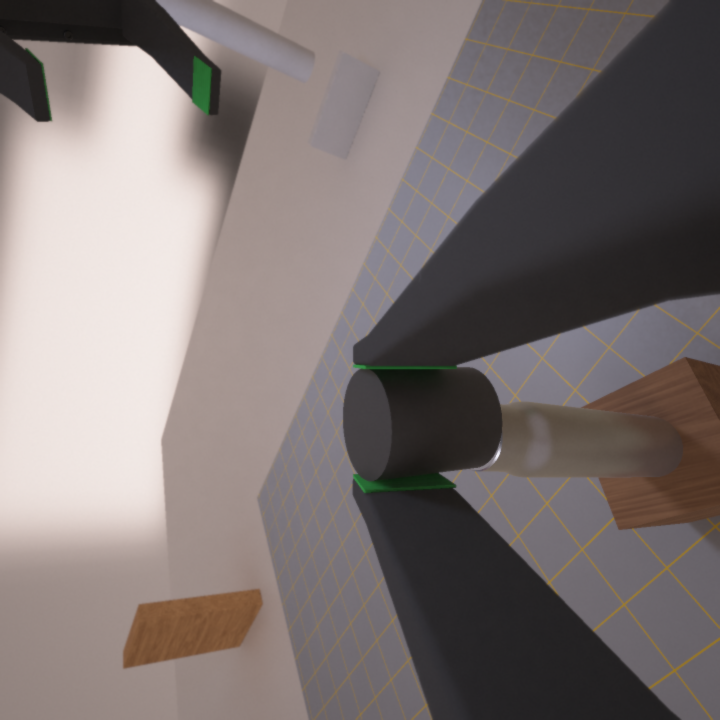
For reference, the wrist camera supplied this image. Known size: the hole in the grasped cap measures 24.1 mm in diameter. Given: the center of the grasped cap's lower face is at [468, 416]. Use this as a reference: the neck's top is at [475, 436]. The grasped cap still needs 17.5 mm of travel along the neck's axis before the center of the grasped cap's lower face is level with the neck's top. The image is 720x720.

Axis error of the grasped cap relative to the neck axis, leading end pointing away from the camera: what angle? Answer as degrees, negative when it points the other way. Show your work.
Leading end at [468, 416]
30 mm back along its center line: [371, 423]
If it were straight, that would be at [378, 409]
The difference has a component of 7.2 px farther from the camera
At about 2.21 px/mm, that's 7.2 / 2.21 = 3.3 mm
Its rear end leans asin(3.3 / 30) = 6° that way, so its leading end points closer to the camera
So: -6
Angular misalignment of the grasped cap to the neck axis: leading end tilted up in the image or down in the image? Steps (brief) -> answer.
Leading end at [468, 416]
30 mm back along its center line: [371, 423]
If it were straight, that would be at [378, 409]
The difference has a component of 14.7 px down in the image
At about 4.07 px/mm, that's 14.7 / 4.07 = 3.6 mm
Its rear end leans asin(3.6 / 30) = 7° that way, so its leading end points up in the image
So: up
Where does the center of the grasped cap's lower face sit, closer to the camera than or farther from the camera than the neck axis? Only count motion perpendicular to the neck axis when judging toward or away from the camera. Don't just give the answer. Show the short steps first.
Leading end at [468, 416], neck at [475, 436]
Gap along the axis ≈ 17.5 mm
Pushed straight on, it lands at [511, 420]
Its miss has a component of 36.1 px closer to the camera
Scale that way ≈ 2.44 px/mm
Offset = 36.1 / 2.44 = 14.8 mm
So: closer
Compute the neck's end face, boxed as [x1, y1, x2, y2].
[452, 403, 500, 469]
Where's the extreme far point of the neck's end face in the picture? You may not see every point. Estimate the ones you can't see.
[452, 434]
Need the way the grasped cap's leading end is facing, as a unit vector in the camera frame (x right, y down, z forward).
[0.90, 0.00, 0.44]
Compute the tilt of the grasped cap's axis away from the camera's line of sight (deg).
52 degrees
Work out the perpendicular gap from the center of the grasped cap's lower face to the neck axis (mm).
15.8 mm
